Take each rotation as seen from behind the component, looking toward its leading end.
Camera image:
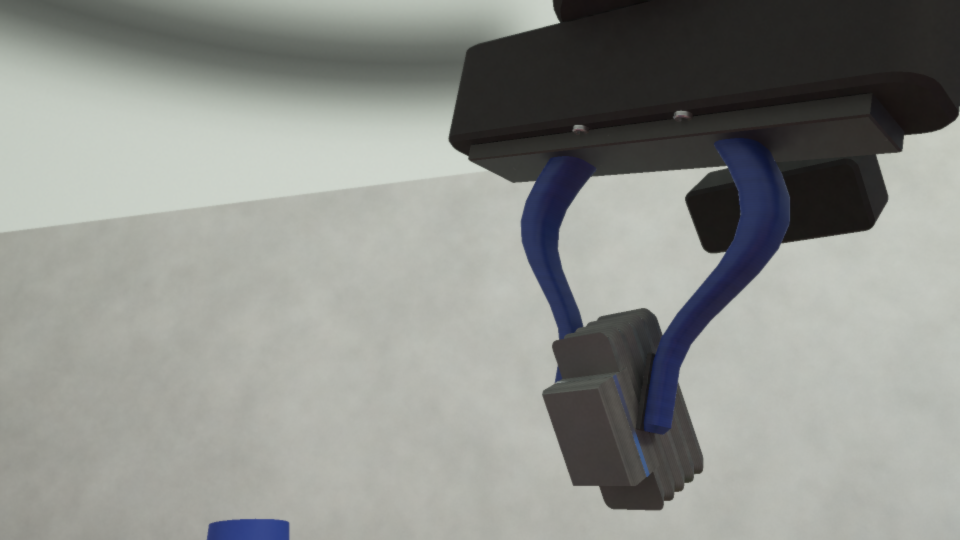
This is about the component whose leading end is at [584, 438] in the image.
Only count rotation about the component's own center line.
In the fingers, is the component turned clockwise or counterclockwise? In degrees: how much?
clockwise, 12 degrees
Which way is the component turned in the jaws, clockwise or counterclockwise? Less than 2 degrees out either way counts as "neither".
clockwise
